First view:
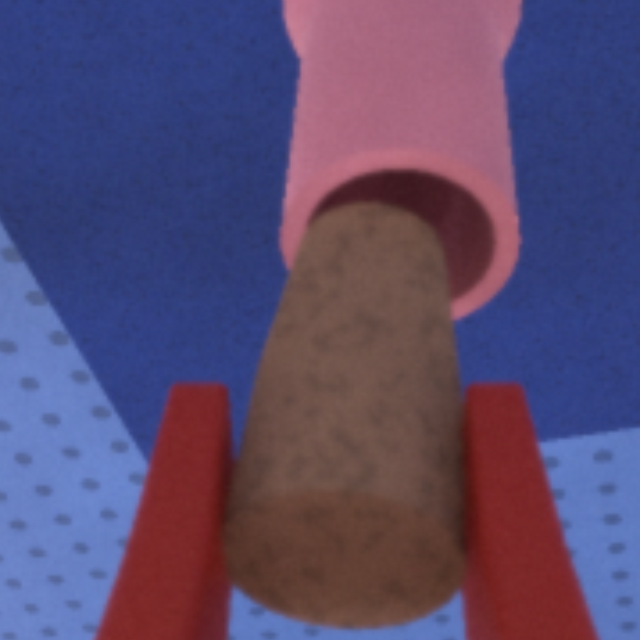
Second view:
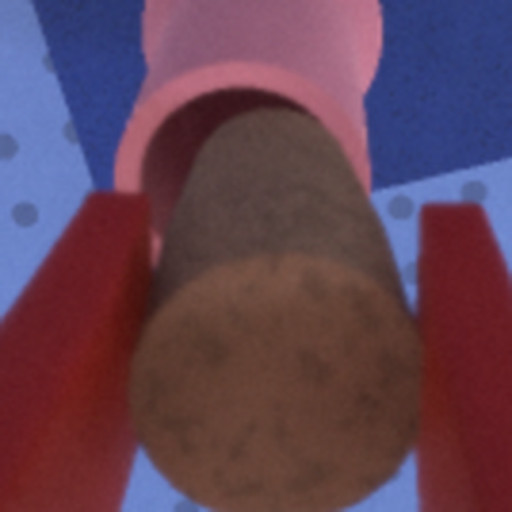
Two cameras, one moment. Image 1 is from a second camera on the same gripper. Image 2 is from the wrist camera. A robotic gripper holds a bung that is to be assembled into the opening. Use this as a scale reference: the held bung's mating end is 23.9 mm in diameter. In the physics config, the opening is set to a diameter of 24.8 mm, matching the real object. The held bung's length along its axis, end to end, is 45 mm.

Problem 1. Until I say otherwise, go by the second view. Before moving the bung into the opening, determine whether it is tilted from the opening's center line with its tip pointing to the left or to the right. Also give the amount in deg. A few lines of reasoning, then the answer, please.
Tip at (272, 185)
30 mm back along its center line: (276, 307)
If it were straight, that would be at (262, 314)
The difference has a component of 13.4 px to the right
At about 10.47 px/mm, that's 13.4 / 10.47 = 1.3 mm
Its back end leans asin(1.3 / 30) = 2° that way, so its tip points to the left
=> left, 2°
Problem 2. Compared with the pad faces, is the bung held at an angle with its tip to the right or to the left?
left
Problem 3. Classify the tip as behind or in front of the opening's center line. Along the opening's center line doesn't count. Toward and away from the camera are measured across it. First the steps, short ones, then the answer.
The second view: tip at (272, 185), opening at (242, 185)
The first view: tip at (371, 259), opening at (399, 245)
Let g be the gap along the axis, d the offset away from the second view's camera, and s the offset to the right in the second view
s ≈ 3.5 mm
In the second view it looks -0.4 mm out along the axis: 0.41 g + 0.91 d - 0.03 s = -0.4
In the first view it looks 1.9 mm out along the axis: 0.66 g - 0.75 d - 0.09 s = 1.9
Solving: g = 2.0 mm, d = -1.2 mm
=> in front
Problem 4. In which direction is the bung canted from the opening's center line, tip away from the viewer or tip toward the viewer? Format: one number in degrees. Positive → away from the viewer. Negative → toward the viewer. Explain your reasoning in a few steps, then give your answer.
If it were straight, the bung would be seen about 24° from end-on
It's seen about 22° from end-on
Its back end leans 24 - 22 = 2° toward the viewer, so its tip points away from the viewer
=> 2
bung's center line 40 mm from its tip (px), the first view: (345, 522)
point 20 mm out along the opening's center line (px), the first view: (398, 358)
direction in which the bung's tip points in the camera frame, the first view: [0.08, -0.69, 0.72]
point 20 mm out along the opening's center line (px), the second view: (232, 263)
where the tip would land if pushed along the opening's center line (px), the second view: (273, 178)
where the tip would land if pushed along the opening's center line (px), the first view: (371, 249)
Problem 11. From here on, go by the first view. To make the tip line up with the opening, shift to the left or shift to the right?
right
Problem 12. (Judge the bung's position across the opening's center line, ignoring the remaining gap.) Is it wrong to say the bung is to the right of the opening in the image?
Yes
